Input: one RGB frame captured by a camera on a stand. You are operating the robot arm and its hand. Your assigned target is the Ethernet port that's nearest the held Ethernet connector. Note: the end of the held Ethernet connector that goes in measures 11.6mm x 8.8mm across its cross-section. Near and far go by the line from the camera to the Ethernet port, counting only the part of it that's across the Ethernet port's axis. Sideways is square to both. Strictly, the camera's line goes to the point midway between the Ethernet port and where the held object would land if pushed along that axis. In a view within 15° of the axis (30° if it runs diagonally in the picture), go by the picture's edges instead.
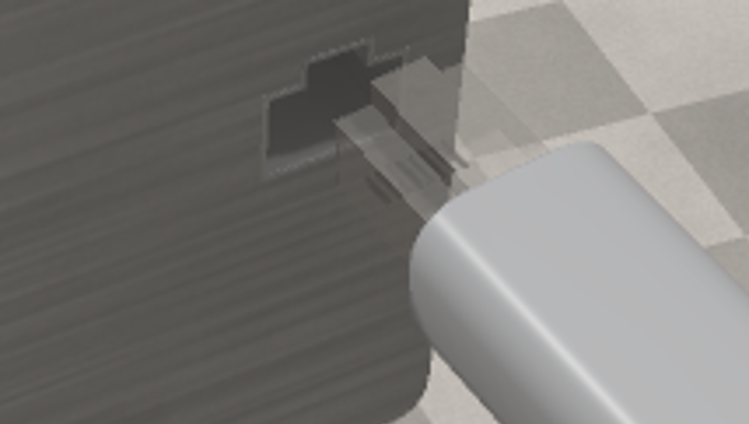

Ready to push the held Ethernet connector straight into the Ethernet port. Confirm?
Not yet. Twist the held Ethernet connector 7° clockwise, as seen from its rear end. Shift the held Ethernet connector 3.2 mm to the left. Then slide it straight in.
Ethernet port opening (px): (334, 115)
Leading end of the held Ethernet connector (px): (399, 122)
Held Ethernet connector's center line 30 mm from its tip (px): (623, 361)
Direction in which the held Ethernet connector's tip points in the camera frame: [-0.52, -0.69, 0.50]
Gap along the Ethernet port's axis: 5.2 mm
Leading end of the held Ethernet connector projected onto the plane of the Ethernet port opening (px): (363, 84)
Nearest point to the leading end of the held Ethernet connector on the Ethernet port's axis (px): (369, 153)
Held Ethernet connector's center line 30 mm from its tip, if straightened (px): (623, 361)
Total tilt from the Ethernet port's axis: 0°
